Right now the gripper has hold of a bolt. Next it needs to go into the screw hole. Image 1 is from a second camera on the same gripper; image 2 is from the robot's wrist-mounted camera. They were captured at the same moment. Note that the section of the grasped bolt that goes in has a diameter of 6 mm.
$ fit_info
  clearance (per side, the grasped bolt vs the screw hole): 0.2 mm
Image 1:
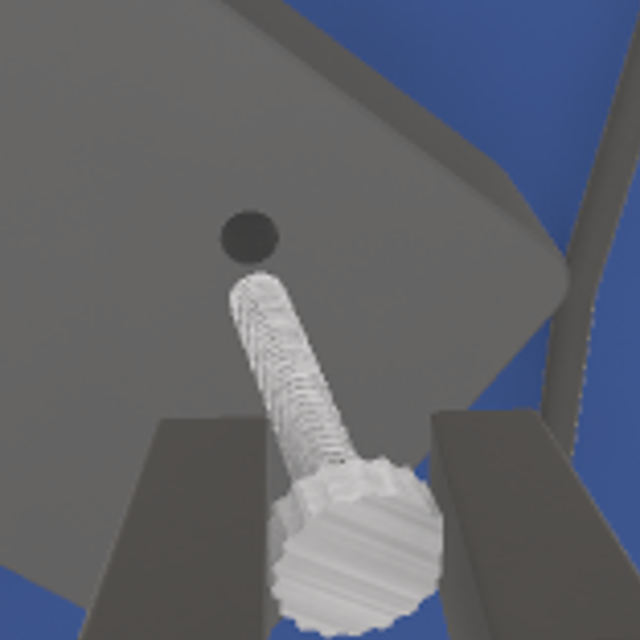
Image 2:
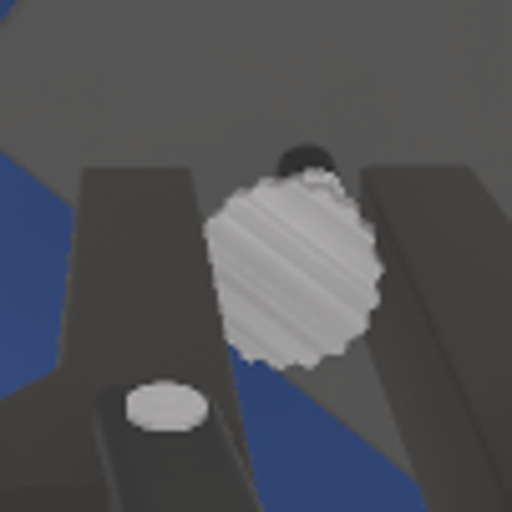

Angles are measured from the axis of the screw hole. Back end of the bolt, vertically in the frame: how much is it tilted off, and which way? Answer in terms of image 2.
6.1°, up
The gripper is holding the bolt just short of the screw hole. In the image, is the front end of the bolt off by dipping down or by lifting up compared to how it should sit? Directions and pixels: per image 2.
down
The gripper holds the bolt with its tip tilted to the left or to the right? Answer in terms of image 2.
The tip is tilted to the right.
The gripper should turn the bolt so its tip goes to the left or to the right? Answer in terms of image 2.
So the tip goes to the left.
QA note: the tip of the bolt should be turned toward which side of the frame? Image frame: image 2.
Left
